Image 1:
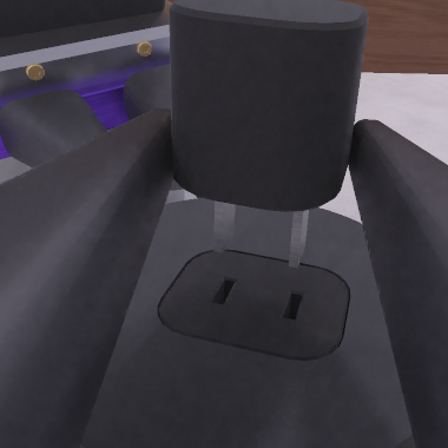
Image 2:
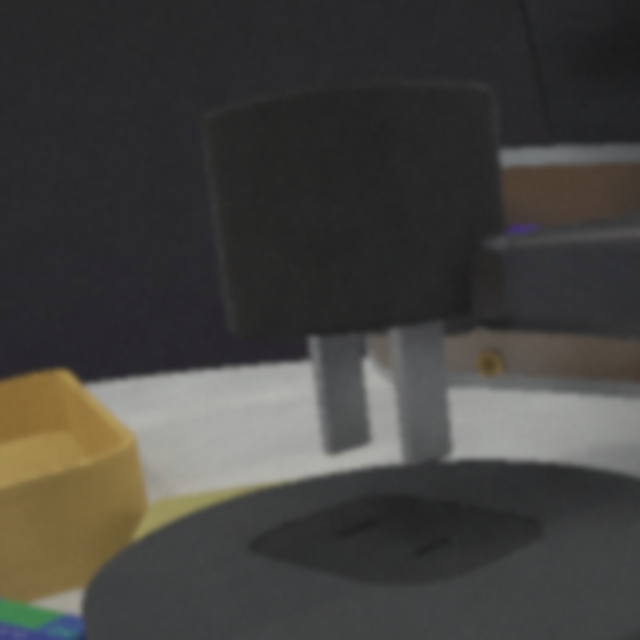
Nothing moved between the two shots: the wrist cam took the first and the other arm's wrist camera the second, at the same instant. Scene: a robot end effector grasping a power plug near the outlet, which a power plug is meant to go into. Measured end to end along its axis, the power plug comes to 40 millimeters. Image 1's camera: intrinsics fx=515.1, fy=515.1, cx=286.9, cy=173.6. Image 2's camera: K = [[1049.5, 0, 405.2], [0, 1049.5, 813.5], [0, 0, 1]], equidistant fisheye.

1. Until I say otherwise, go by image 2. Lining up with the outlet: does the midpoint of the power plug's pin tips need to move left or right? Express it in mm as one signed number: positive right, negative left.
0
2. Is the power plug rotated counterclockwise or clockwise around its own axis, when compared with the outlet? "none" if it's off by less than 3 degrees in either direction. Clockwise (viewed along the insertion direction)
none
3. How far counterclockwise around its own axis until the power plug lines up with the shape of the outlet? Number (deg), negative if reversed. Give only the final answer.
0
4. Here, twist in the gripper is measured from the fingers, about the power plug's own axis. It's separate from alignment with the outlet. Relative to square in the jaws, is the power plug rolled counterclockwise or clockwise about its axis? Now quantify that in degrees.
Clockwise, 14 degrees
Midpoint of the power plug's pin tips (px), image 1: (260, 251)
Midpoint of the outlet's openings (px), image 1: (258, 297)
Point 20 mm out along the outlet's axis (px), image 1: (264, 196)
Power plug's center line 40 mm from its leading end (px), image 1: (275, 4)
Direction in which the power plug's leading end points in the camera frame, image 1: [-0.08, 0.90, 0.42]
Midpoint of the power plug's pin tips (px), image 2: (386, 455)
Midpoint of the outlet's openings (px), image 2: (394, 534)
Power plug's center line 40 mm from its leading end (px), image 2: (348, 97)
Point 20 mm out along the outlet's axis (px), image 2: (375, 363)
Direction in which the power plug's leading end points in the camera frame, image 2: [0.09, 0.83, 0.54]
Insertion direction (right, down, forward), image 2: [0.10, 0.83, 0.54]
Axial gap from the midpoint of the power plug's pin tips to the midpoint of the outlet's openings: 9 mm
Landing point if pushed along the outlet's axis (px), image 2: (395, 534)
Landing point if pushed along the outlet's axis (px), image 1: (257, 296)
